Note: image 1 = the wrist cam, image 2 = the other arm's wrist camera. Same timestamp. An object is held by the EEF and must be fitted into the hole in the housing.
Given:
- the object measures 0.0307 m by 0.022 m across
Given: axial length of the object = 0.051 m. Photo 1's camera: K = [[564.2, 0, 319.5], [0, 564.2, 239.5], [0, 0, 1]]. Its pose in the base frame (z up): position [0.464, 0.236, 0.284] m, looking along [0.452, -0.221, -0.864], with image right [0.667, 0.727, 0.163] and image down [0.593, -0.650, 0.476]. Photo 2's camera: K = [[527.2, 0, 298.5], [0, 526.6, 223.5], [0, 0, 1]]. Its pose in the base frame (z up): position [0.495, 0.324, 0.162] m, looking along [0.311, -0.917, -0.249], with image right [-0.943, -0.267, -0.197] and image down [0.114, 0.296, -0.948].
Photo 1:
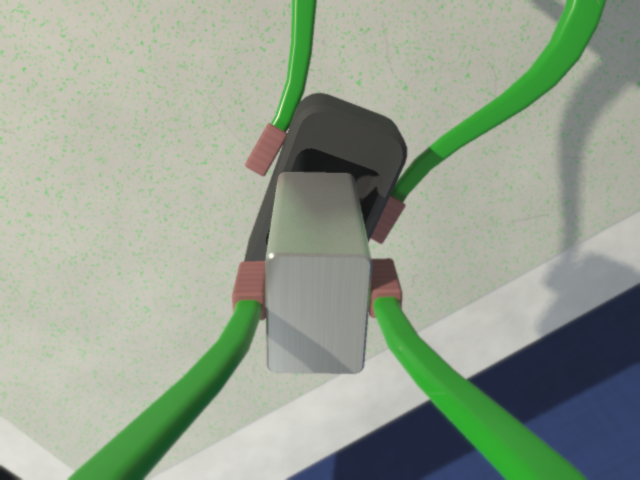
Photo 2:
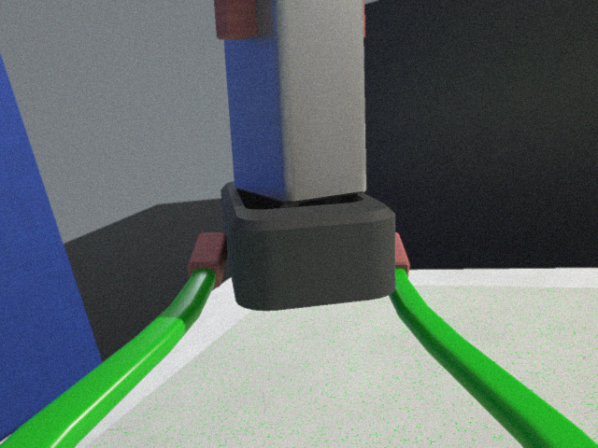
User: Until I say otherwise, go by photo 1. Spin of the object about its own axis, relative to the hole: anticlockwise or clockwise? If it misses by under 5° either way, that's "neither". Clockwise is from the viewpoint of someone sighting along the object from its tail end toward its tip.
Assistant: Anticlockwise

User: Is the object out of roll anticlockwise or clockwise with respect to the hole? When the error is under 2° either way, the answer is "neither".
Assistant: Anticlockwise

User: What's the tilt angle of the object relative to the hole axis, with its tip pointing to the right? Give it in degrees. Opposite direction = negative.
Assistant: 0

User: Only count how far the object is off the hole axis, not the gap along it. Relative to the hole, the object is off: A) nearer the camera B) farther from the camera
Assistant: B

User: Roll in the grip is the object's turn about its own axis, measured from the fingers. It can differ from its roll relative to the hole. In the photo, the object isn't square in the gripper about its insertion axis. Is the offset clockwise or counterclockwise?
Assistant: Clockwise

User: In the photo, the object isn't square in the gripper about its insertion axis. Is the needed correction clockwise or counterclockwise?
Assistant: Counterclockwise
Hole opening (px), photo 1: [322, 213]
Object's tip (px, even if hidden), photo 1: [315, 221]
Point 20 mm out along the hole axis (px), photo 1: [324, 243]
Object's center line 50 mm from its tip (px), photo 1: [317, 315]
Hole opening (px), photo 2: [294, 193]
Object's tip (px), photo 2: [296, 190]
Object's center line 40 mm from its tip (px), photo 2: [288, 18]
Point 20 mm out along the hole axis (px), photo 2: [290, 108]
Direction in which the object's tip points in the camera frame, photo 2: [0.05, 0.97, 0.22]
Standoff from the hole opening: 0.1 mm
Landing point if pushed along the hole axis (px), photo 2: [296, 190]
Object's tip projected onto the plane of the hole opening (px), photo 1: [315, 221]
